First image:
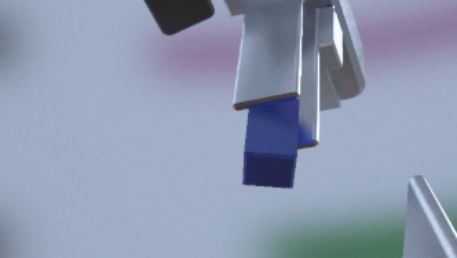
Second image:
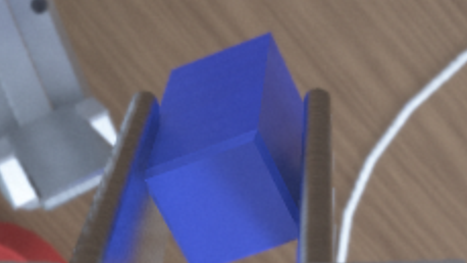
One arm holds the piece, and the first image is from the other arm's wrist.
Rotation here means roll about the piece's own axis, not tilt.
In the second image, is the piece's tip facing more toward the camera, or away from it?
away
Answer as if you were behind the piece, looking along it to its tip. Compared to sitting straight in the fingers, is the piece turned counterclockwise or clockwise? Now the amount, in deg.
21° counterclockwise
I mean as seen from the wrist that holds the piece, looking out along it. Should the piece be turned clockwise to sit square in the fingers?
yes
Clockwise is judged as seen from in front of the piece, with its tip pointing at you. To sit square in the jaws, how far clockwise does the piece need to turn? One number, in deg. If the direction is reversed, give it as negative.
-21
